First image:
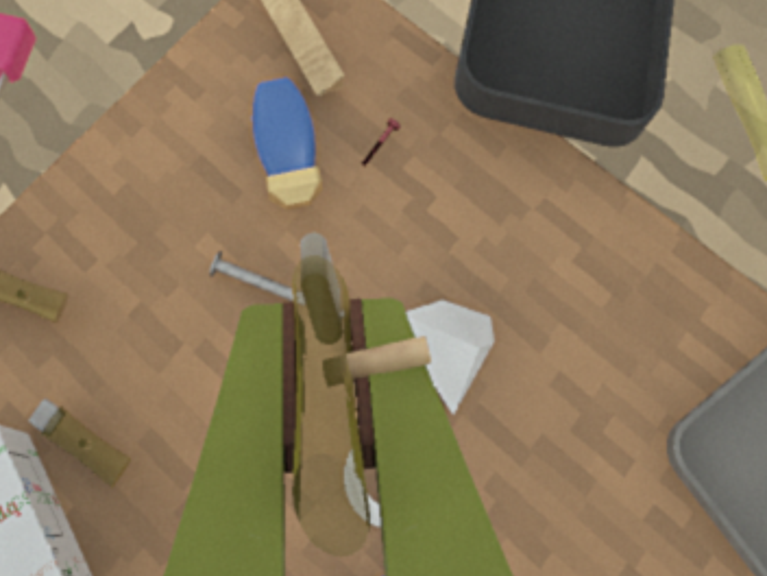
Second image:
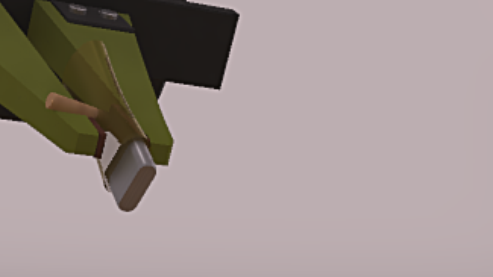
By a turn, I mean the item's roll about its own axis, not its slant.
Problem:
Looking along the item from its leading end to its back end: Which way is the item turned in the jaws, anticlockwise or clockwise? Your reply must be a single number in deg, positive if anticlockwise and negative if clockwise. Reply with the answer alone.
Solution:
-12
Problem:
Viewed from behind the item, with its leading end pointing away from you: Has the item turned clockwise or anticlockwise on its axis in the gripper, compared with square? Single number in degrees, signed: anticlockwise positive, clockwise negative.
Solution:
12
